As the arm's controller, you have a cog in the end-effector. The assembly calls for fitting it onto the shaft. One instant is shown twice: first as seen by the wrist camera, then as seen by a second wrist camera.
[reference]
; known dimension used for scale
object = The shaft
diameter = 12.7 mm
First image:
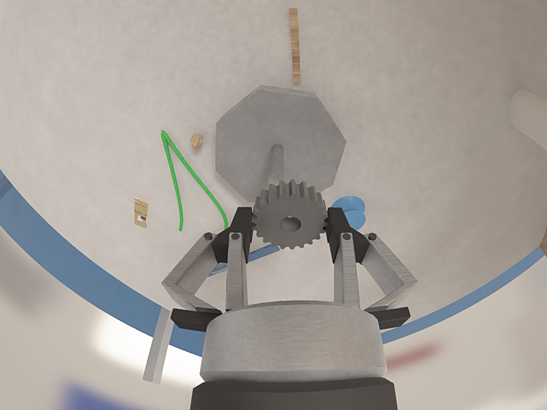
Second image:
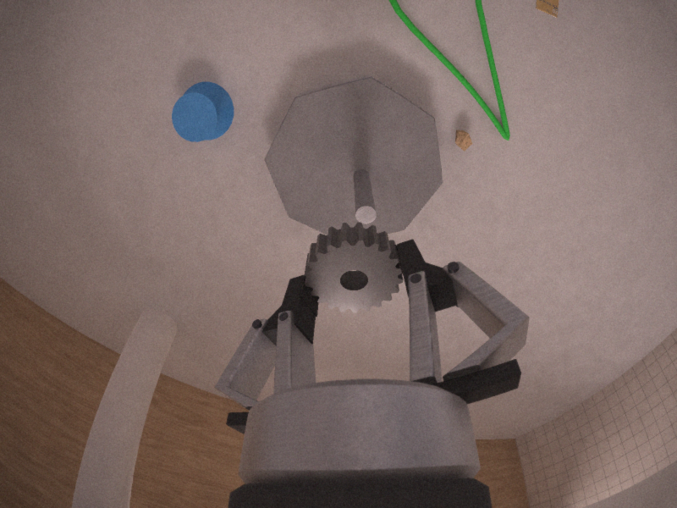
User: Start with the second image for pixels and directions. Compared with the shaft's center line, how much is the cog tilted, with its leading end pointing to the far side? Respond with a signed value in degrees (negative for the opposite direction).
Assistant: 0

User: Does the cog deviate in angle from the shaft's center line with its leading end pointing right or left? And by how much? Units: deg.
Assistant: 0°

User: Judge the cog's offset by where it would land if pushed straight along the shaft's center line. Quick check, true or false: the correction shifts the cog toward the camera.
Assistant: True

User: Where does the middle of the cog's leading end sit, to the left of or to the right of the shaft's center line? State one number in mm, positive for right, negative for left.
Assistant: -8.8

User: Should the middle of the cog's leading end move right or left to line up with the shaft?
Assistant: right
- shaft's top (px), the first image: (276, 180)
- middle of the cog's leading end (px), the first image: (289, 209)
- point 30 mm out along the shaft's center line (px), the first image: (275, 204)
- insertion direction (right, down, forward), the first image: [0.02, -0.62, 0.78]
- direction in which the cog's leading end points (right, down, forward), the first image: [0.01, -0.62, 0.78]
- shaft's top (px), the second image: (365, 215)
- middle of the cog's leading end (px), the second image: (353, 261)
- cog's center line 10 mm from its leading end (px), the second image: (353, 274)
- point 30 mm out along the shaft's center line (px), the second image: (369, 244)
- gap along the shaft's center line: 37.4 mm
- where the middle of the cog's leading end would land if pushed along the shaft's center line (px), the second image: (352, 222)
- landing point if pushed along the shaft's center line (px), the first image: (288, 179)

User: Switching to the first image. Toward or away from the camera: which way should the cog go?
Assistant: Away from the camera

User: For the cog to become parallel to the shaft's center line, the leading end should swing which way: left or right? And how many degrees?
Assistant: 0°
